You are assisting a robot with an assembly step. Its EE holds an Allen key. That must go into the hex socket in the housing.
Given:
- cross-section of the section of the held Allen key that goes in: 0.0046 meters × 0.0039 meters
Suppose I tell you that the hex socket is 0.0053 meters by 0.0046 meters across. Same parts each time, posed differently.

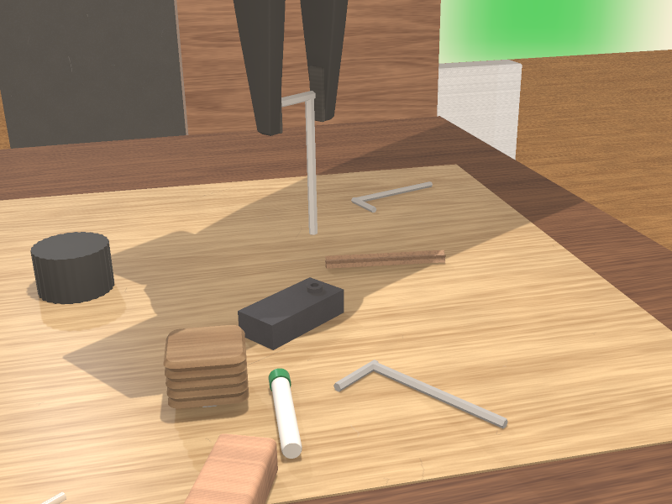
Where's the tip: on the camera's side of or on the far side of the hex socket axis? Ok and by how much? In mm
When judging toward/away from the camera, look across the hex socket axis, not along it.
0 mm

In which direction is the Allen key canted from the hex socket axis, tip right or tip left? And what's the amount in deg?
0°
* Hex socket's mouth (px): [314, 284]

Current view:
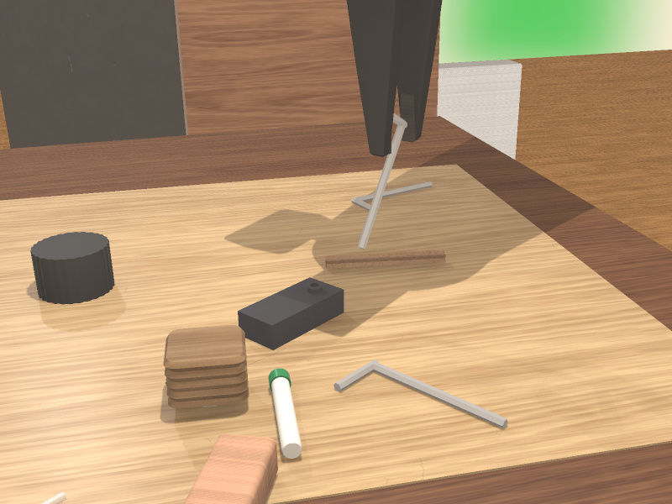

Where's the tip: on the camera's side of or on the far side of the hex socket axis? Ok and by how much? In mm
Far side, 14 mm

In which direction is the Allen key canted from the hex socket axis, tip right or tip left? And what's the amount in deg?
Left, 19°
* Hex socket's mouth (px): [314, 284]

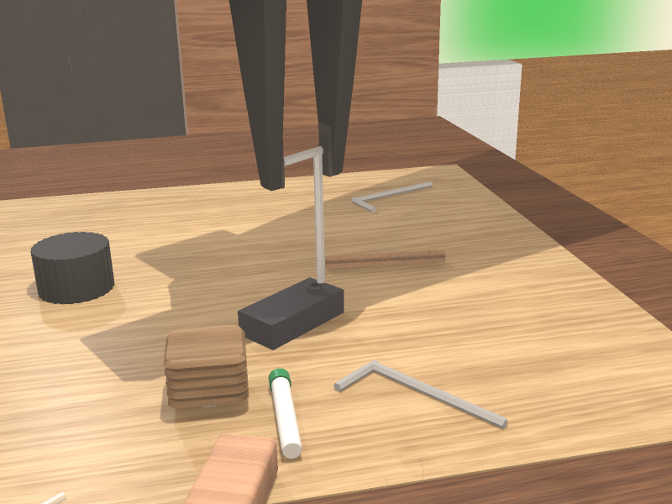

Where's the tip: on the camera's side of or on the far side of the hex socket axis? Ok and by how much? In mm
0 mm

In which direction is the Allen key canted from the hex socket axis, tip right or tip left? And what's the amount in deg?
0°
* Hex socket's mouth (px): [314, 284]

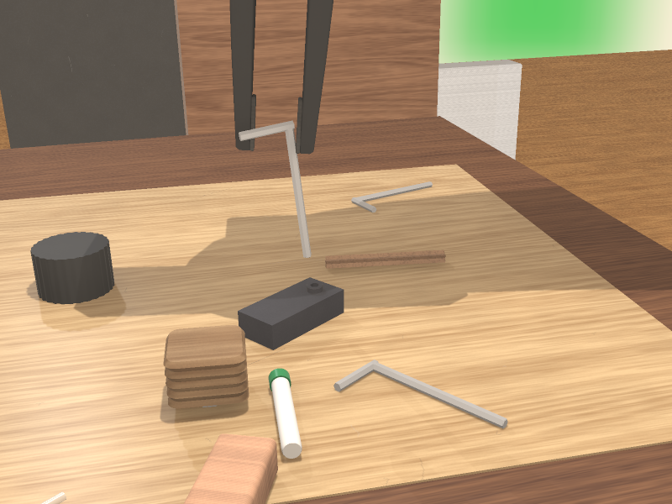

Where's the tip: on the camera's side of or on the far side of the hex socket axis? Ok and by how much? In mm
Far side, 3 mm

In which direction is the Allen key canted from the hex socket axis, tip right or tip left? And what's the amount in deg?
Right, 6°
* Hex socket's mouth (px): [314, 284]

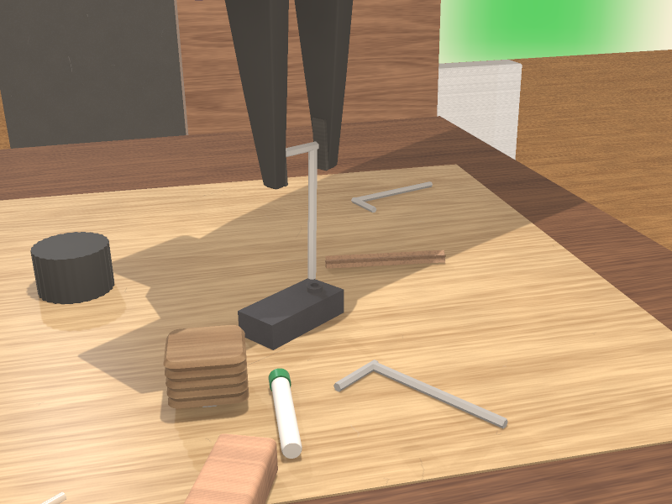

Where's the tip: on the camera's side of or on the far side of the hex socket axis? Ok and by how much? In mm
Far side, 2 mm

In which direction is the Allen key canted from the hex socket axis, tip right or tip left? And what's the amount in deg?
Left, 2°
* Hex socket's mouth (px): [314, 284]

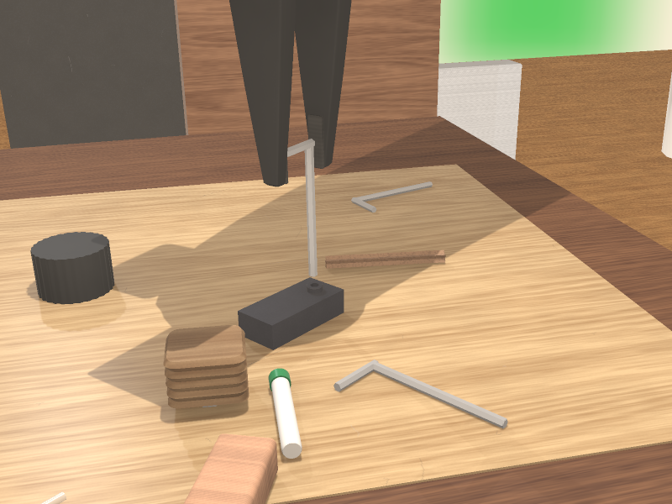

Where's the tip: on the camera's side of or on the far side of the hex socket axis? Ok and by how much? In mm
Camera's side, 1 mm

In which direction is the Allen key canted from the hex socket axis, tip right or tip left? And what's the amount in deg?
0°
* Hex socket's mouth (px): [314, 284]

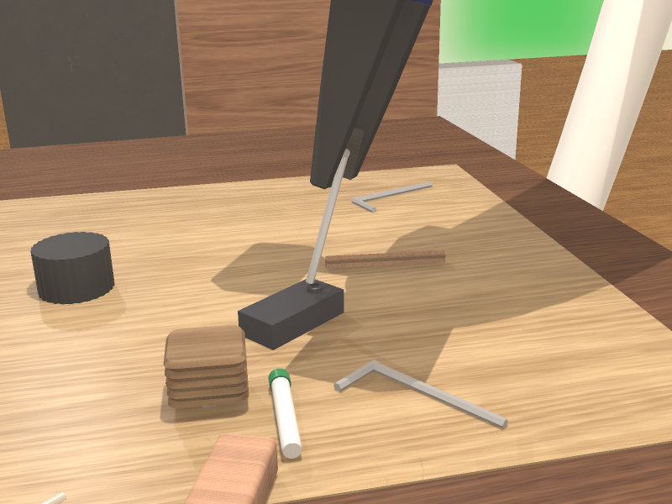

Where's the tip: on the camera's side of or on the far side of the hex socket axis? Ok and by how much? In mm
Camera's side, 2 mm

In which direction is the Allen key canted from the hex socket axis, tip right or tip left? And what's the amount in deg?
Left, 16°
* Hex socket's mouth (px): [314, 284]
